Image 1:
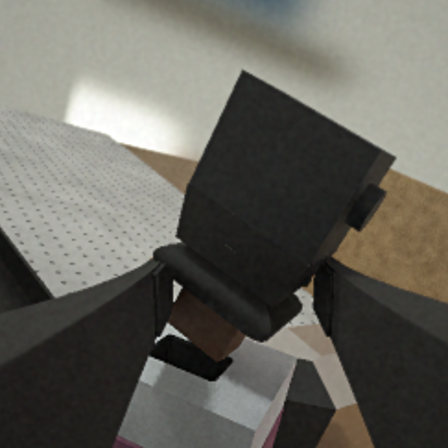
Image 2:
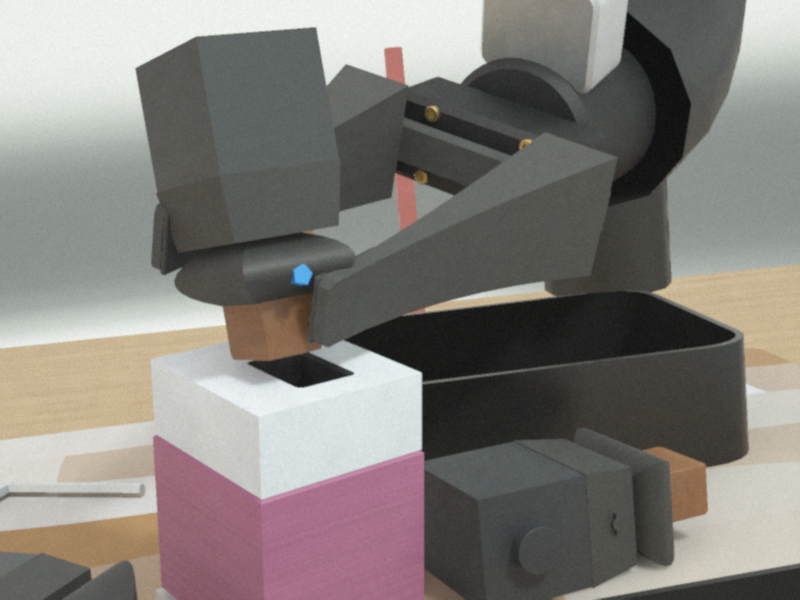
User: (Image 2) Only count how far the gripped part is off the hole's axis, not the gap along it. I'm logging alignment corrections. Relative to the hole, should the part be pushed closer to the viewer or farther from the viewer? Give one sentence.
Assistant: It should be pushed farther from the viewer.
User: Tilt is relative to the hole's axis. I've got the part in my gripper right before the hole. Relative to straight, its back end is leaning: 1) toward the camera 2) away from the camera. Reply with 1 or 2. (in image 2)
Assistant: 2
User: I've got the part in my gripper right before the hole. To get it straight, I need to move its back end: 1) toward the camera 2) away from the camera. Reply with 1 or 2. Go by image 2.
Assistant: 1
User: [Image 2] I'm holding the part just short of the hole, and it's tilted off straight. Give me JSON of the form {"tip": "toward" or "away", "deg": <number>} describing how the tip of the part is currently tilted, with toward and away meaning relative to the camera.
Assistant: {"tip": "toward", "deg": 13}
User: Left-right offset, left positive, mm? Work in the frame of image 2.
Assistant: 5.7 mm
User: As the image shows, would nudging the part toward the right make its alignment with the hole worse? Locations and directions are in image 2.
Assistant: No
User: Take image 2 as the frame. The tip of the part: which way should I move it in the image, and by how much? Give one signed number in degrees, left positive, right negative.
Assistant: 8°
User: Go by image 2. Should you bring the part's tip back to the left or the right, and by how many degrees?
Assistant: The left, 8°
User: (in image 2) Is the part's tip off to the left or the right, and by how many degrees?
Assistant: The right, 8°
